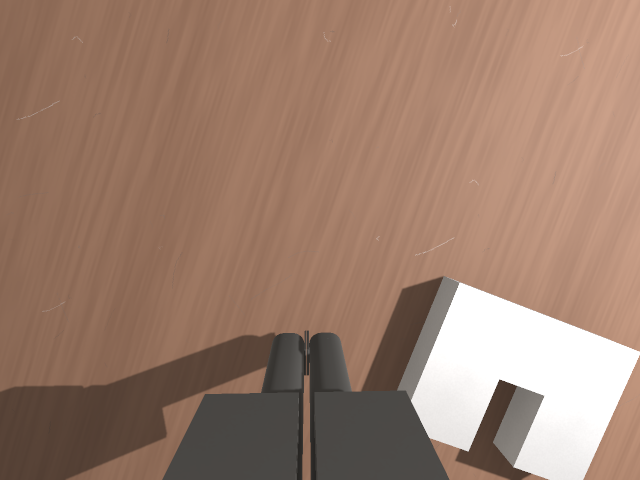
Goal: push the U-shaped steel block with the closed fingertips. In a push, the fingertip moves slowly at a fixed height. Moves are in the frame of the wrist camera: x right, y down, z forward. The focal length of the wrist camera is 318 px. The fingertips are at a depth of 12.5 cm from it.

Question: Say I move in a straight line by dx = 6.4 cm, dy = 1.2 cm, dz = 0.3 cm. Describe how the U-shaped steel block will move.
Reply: It slides along with almost no turn.

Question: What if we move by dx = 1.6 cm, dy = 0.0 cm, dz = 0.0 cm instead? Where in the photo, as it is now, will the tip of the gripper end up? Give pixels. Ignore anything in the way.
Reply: (347, 342)

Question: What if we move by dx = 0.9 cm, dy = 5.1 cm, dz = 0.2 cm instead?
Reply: (328, 467)
